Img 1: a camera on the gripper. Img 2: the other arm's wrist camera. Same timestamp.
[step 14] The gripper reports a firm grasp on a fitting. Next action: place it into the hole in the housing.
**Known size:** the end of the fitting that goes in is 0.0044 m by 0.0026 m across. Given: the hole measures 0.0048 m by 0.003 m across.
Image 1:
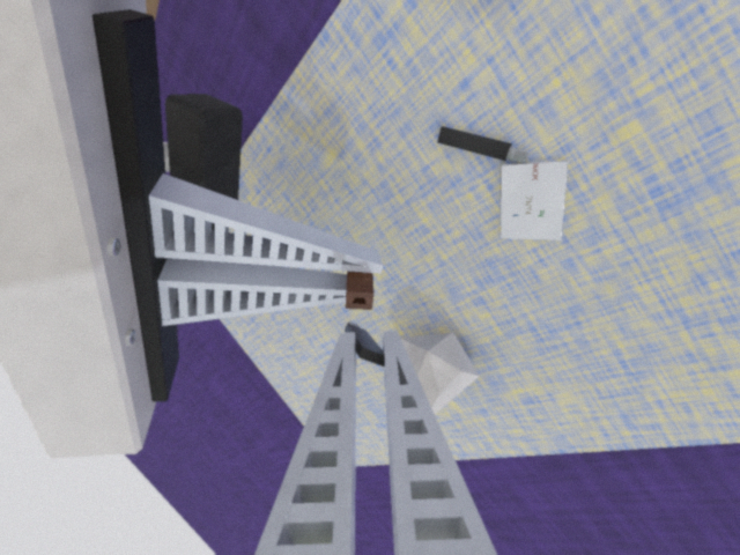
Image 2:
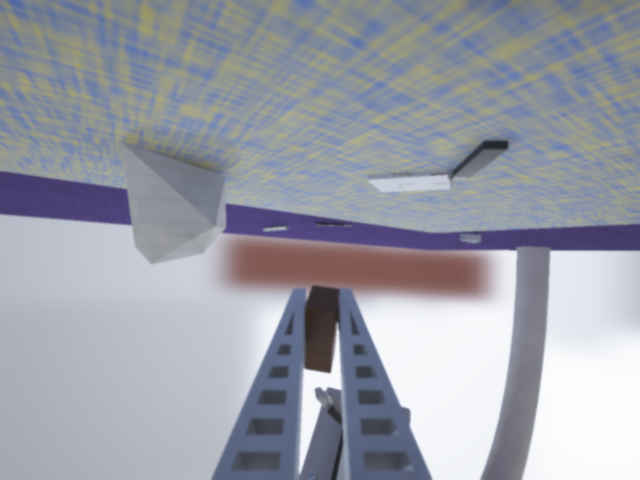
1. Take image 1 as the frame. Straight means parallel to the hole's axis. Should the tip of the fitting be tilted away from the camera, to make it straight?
No

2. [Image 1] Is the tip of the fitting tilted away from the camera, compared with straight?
Yes

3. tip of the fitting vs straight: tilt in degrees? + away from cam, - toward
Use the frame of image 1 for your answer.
+34°

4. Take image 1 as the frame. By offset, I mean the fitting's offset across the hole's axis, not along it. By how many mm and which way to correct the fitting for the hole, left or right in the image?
2.4 mm right

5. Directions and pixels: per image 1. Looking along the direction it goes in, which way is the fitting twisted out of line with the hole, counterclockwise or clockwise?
It's twisted 22° clockwise out of line.

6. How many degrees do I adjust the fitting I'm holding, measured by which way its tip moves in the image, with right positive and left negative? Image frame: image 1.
9°

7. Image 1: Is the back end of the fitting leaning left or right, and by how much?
Right, 9°
